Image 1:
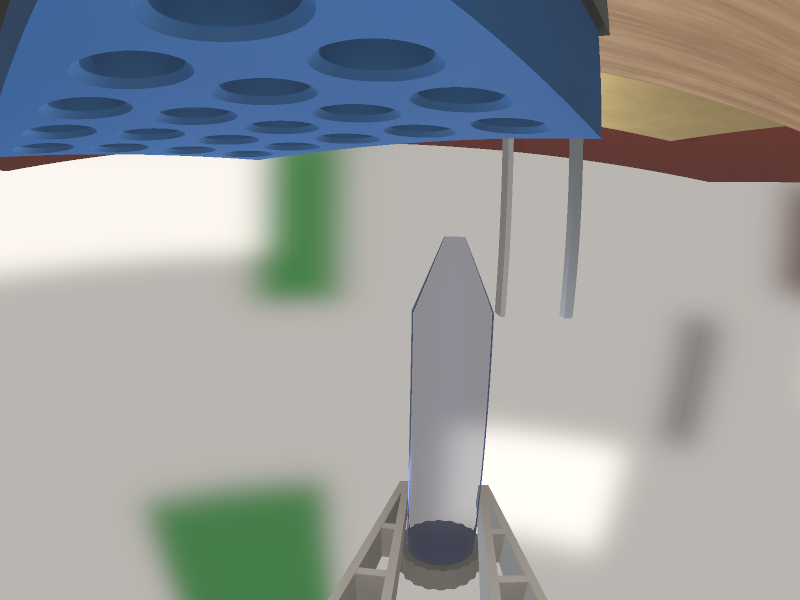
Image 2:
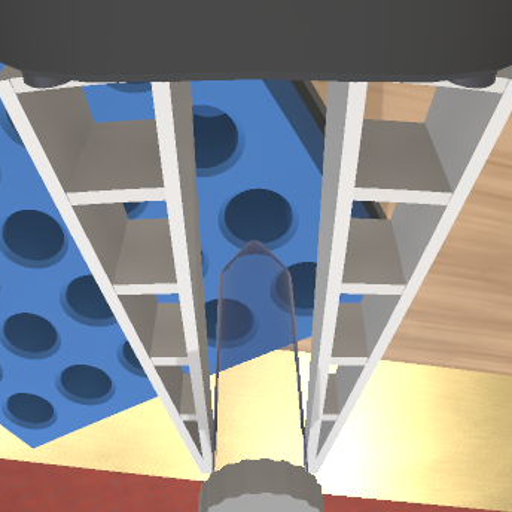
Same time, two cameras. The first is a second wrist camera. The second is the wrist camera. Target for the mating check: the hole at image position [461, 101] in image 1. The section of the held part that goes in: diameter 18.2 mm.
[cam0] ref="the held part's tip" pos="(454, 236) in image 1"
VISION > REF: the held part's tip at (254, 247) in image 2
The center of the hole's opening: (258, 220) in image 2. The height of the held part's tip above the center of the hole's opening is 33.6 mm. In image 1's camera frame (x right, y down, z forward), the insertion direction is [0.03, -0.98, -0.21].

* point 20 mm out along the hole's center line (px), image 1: (459, 178)
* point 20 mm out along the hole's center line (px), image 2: (258, 258)
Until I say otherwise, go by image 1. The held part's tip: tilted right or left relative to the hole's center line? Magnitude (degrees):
1 degree left
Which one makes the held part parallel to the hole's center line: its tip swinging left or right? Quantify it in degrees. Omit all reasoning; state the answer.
1 degree right
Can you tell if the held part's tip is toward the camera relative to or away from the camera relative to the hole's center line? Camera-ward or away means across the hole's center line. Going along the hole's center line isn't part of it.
toward
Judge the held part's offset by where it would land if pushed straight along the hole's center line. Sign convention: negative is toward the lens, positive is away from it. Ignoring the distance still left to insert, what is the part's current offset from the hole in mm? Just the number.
-14.8
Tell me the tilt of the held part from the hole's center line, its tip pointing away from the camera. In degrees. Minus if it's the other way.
3
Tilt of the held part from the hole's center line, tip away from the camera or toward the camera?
away
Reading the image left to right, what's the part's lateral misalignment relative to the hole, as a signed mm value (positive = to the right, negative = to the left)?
-0.7 mm
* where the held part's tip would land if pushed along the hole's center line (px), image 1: (458, 84)
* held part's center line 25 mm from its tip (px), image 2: (255, 305)
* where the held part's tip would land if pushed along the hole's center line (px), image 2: (254, 181)
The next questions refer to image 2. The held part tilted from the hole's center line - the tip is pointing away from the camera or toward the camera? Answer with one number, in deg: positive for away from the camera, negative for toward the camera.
3
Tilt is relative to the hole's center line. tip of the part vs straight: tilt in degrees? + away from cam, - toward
+3°
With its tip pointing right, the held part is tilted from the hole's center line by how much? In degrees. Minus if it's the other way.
-1
